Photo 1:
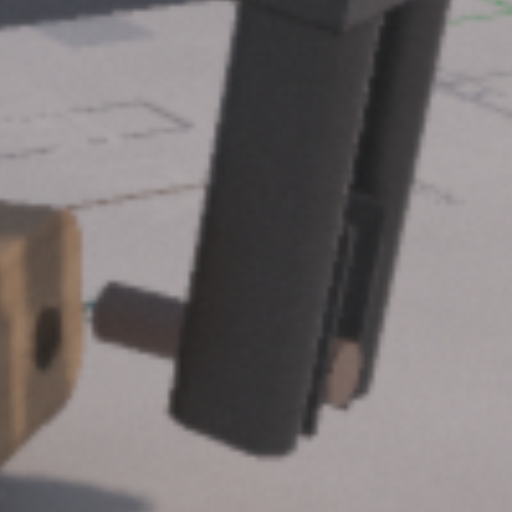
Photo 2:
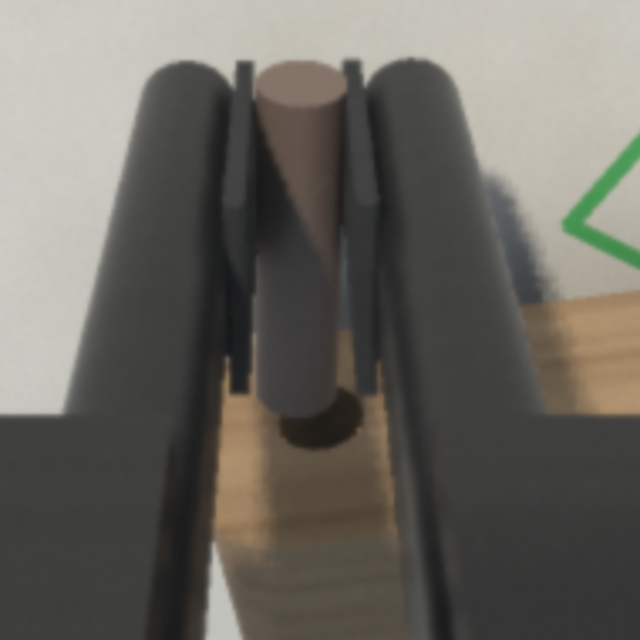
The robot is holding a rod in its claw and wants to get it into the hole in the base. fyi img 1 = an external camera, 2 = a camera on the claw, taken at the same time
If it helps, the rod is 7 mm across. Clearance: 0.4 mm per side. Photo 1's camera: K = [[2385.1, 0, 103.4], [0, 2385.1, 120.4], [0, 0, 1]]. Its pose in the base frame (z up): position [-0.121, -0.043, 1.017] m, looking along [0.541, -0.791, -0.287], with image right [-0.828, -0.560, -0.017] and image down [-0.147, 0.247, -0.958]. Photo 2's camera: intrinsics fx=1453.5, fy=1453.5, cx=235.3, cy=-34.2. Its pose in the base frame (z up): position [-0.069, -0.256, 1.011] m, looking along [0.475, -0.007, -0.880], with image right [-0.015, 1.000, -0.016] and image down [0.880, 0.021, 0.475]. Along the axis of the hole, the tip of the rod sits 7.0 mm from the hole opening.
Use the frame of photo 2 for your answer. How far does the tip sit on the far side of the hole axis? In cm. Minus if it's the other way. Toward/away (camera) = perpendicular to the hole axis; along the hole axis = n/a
-0.3
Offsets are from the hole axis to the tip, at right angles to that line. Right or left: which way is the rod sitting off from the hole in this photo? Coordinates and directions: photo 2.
left
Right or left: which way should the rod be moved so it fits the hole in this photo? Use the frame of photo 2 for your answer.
right
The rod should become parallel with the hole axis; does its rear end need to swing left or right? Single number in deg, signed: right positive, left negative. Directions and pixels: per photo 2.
-11
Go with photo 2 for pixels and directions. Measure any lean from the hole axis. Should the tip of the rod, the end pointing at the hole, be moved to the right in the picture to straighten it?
Yes
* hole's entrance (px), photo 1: (47, 337)
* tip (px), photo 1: (107, 311)
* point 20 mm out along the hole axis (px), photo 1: (213, 360)
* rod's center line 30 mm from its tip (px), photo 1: (344, 374)
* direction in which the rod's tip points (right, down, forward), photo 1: [-0.84, -0.18, 0.51]
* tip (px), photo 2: (295, 388)
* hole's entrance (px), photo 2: (320, 414)
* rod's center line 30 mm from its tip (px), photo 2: (301, 83)
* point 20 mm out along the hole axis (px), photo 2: (281, 240)
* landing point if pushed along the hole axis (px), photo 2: (309, 447)
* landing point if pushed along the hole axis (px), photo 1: (50, 303)
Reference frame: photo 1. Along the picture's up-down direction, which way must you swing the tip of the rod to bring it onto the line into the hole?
Downward
